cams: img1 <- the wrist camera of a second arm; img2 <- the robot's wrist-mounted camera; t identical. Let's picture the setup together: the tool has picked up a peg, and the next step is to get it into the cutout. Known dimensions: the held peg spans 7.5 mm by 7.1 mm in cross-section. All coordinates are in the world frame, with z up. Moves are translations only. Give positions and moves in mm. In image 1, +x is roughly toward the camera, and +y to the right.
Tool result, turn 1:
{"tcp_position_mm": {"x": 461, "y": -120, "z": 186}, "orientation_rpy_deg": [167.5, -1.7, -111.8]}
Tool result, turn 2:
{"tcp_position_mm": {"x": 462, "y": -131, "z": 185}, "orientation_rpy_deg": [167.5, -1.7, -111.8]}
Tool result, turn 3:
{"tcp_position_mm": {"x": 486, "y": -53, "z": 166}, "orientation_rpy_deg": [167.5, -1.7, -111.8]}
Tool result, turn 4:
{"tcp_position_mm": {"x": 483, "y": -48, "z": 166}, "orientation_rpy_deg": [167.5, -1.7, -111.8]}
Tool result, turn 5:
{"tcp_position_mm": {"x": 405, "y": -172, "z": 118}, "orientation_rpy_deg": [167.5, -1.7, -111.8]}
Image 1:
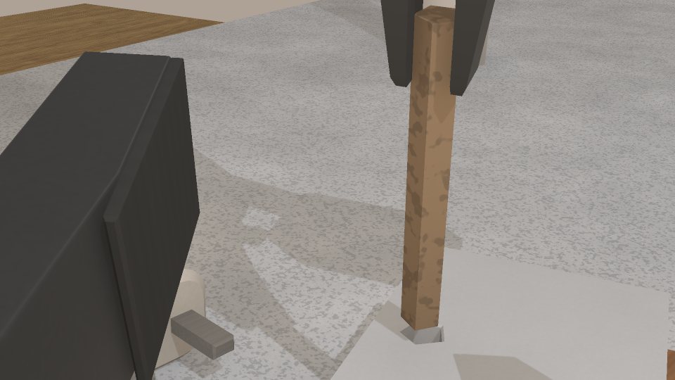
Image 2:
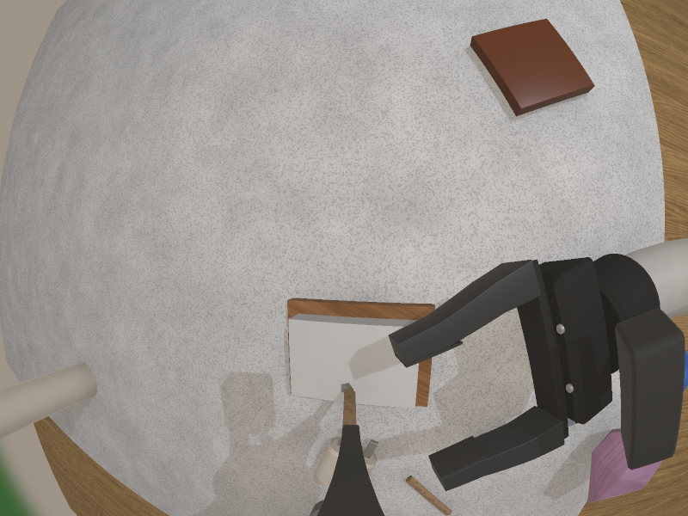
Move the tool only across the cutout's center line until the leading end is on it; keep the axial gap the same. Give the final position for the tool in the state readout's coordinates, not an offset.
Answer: {"x": 402, "y": -171, "z": 118}

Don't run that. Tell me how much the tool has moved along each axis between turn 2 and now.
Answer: {"x": -57, "y": -41, "z": -67}

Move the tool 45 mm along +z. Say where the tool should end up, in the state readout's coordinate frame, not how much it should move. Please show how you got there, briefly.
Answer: Now at {"x": 405, "y": -172, "z": 118}
Move by {"x": 0, "y": 0, "z": 45}
x: 405 + 0 = 405
y: -172 + 0 = -172
z: 118 + 45 = 163
Answer: {"x": 405, "y": -172, "z": 163}
